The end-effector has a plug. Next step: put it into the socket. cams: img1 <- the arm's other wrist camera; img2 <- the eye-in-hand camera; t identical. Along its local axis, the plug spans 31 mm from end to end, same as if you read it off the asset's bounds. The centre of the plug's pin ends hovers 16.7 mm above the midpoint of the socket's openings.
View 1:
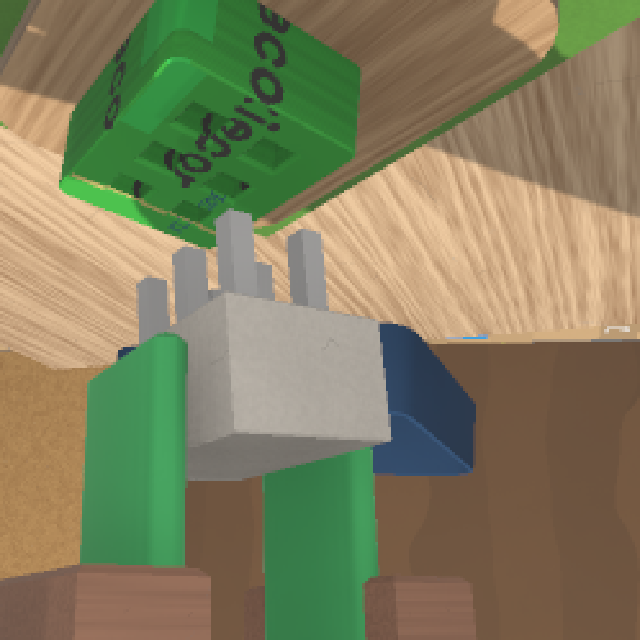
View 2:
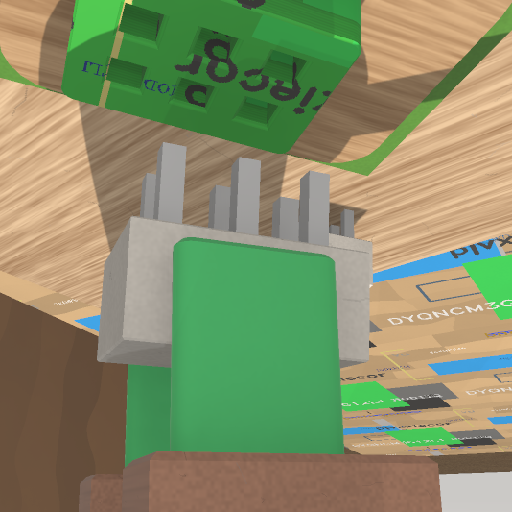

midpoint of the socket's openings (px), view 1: (196, 174)
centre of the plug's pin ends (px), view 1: (223, 260)
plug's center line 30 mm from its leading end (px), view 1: (236, 455)
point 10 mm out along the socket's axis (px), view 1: (189, 230)
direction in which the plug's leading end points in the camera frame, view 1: [-0.07, -0.98, 0.19]
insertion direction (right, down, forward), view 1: [0.09, -0.97, 0.22]
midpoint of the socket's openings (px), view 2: (203, 73)
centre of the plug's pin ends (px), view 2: (233, 177)
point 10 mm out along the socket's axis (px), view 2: (199, 123)
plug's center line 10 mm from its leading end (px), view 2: (231, 235)
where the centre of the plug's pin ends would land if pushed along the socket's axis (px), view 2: (238, 95)
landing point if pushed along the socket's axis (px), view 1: (234, 162)

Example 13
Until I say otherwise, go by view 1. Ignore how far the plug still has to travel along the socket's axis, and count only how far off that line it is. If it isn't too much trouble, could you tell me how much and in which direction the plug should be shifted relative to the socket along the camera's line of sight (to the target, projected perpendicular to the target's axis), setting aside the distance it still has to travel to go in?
5.2 mm away from the camera

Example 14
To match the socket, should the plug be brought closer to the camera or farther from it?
Farther

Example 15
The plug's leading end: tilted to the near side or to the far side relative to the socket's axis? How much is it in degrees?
near side, 0.6°

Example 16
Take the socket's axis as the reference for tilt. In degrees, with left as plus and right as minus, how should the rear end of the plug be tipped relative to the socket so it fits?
+9.7°

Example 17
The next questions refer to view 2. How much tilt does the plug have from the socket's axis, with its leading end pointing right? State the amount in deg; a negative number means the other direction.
-1.4

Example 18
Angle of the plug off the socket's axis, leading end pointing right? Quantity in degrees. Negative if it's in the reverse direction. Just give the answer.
-1.4
